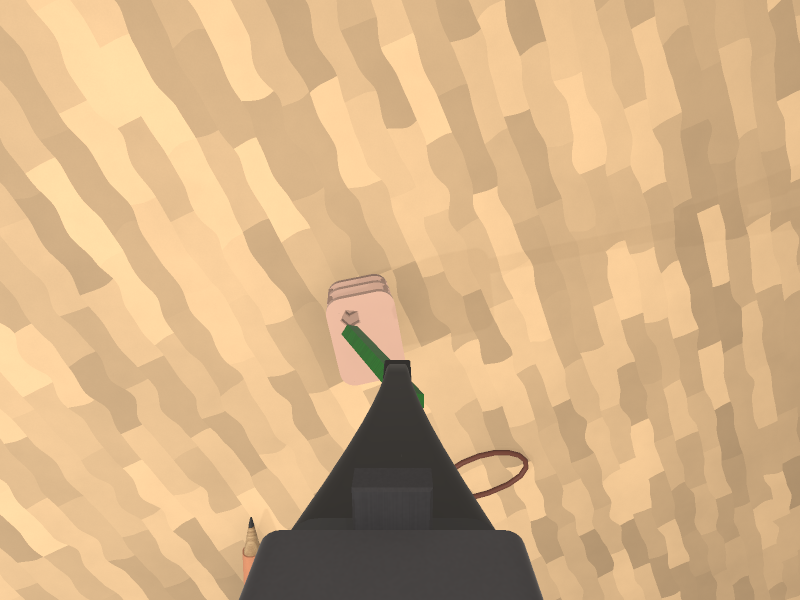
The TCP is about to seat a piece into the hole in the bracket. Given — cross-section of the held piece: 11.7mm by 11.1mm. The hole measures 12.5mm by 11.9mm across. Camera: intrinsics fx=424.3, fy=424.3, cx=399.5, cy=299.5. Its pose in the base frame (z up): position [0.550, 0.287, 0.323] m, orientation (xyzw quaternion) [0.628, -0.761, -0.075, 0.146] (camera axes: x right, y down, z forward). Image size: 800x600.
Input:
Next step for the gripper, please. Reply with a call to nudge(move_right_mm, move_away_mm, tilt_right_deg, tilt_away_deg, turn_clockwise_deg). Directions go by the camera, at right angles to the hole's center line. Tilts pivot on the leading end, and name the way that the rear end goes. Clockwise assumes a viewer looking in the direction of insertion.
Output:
nudge(0.8, -2.4, -17, -1, -10)

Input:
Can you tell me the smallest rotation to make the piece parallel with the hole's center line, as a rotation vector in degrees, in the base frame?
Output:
[-17, 4, 0]

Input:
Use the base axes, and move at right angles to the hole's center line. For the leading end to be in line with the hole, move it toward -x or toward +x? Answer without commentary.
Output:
+x

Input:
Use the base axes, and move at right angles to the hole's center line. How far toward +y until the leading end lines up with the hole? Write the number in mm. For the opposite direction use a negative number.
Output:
-1

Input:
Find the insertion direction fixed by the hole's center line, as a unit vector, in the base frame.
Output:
[0.00, 0.00, -1.00]

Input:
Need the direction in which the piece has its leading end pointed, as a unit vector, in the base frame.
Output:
[0.07, 0.29, -0.95]
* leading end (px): x=350, y=332
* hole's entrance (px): x=350, y=318
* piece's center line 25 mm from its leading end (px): x=363, y=347
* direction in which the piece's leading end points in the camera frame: [-0.42, -0.29, 0.86]
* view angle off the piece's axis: 28 degrees
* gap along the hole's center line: 19 mm
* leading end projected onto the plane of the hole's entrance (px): x=349, y=322
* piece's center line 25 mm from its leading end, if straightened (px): x=351, y=348
